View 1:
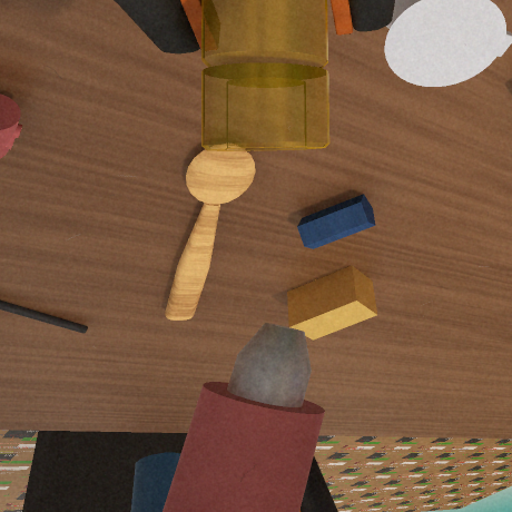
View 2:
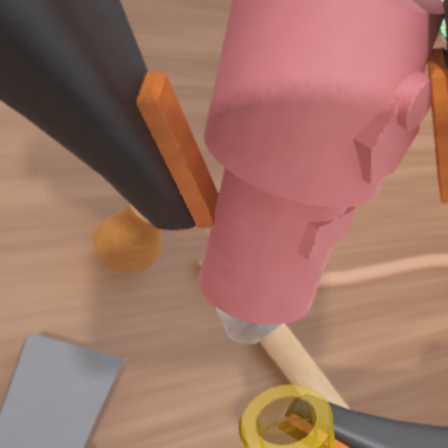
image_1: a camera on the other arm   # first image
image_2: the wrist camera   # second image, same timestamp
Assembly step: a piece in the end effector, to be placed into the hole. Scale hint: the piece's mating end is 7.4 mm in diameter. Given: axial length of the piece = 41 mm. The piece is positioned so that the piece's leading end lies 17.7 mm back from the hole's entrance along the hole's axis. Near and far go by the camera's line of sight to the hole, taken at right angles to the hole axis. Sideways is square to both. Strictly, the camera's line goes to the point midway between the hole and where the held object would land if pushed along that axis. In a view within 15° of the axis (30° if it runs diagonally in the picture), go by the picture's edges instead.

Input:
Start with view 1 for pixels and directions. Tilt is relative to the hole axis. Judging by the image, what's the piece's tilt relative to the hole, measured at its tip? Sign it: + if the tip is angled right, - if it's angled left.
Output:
18°
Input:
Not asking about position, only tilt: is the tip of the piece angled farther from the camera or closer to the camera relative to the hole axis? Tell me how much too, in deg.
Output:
11° farther
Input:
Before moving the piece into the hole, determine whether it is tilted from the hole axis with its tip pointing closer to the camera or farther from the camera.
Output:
farther
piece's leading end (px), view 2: (244, 332)
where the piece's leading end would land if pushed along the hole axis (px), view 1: (283, 149)
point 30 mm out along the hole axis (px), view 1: (269, 469)
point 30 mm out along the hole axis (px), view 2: (256, 251)
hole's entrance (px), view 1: (267, 149)
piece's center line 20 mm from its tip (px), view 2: (289, 182)
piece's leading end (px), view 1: (285, 327)
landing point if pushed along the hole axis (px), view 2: (263, 420)
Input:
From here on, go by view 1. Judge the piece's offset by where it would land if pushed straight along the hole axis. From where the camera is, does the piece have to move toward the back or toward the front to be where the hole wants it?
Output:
front
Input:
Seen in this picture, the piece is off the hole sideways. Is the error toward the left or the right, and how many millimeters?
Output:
Toward the right, 2 mm
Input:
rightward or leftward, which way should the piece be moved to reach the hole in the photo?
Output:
leftward
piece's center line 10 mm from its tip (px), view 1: (253, 436)
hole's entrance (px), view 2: (285, 419)
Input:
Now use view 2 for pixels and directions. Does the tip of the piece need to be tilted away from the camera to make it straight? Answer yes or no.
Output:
yes
